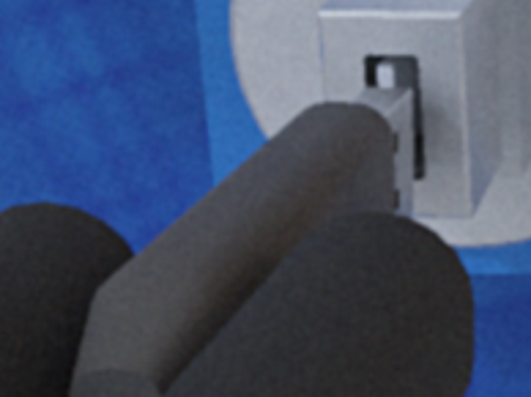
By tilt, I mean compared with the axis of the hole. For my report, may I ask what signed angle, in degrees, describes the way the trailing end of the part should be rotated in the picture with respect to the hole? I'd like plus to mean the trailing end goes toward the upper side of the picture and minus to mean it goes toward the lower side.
-5.3°
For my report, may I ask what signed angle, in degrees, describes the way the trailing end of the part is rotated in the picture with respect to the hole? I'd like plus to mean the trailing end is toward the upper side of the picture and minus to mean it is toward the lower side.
+5.3°
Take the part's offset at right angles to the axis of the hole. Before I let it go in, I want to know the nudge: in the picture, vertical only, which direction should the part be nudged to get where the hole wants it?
Up
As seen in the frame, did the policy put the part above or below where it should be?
Below
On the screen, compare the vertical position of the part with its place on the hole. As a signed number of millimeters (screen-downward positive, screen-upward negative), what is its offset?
+2 mm
